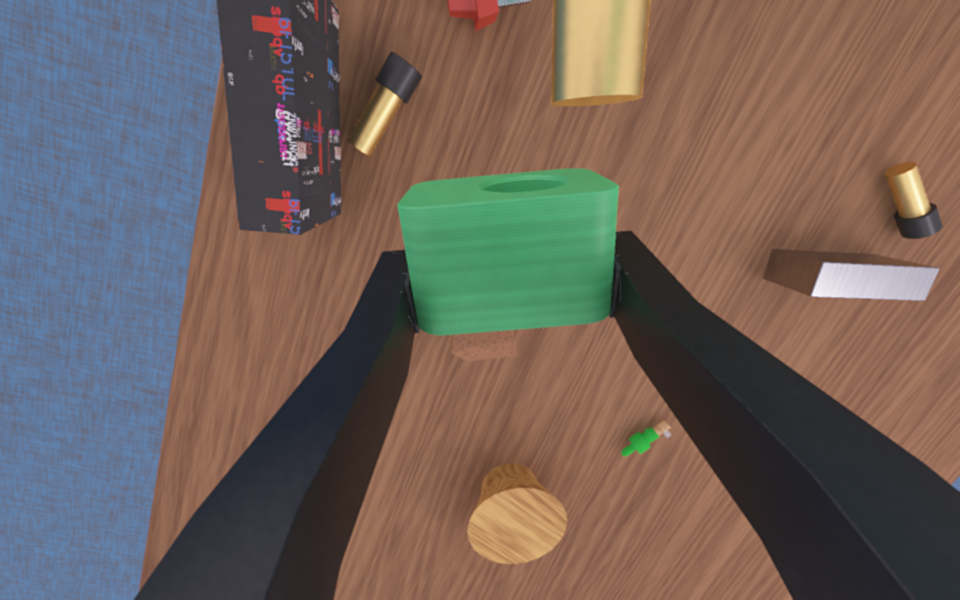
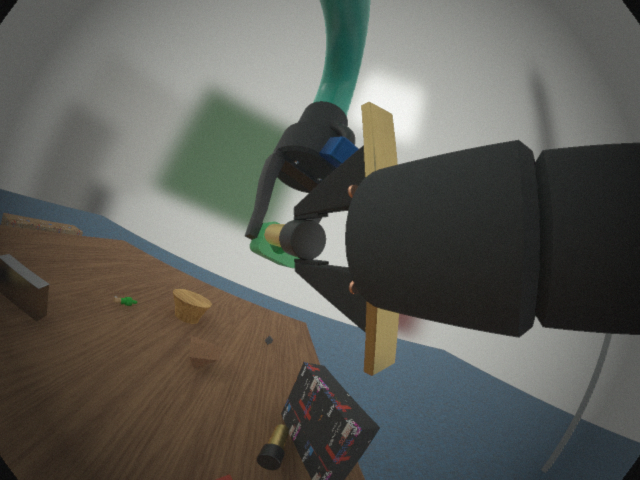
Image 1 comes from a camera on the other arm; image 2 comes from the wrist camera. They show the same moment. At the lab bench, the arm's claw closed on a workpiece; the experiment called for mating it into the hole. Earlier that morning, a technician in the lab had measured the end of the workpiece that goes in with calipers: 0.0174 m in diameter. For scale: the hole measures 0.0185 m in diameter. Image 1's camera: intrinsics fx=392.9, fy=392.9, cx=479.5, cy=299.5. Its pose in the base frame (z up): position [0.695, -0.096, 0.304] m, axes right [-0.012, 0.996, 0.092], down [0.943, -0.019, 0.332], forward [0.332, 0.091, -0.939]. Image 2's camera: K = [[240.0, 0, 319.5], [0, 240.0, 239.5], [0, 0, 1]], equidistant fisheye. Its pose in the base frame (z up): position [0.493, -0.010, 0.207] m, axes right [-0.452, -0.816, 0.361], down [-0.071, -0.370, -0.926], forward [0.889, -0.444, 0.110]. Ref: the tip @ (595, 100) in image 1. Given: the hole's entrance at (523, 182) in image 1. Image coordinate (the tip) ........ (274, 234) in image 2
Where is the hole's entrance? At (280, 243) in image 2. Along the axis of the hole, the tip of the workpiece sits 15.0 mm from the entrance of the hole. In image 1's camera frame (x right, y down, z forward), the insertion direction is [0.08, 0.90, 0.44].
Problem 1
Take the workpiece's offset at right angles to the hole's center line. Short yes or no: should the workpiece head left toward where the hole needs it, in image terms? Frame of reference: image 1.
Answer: Yes
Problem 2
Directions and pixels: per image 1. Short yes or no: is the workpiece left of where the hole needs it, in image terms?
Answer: No
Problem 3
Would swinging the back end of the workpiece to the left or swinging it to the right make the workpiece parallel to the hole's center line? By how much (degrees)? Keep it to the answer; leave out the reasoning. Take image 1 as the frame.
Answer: Left, 1°
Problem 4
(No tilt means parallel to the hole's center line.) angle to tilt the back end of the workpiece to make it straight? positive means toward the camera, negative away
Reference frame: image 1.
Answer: +6°
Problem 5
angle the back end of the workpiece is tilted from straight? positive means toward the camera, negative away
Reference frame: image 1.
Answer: -6°
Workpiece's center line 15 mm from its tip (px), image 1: (600, 11)
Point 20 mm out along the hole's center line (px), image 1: (519, 79)
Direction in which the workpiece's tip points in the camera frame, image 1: [0.04, 0.94, 0.35]
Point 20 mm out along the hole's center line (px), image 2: (290, 244)
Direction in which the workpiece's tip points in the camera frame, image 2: [-0.50, -0.08, 0.86]
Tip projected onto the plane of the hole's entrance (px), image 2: (267, 234)
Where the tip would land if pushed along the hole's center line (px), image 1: (592, 178)
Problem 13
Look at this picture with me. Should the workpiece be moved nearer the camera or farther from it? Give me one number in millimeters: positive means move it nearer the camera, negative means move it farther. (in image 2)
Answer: -12.4 mm
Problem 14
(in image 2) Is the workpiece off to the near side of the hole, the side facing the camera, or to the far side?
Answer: near
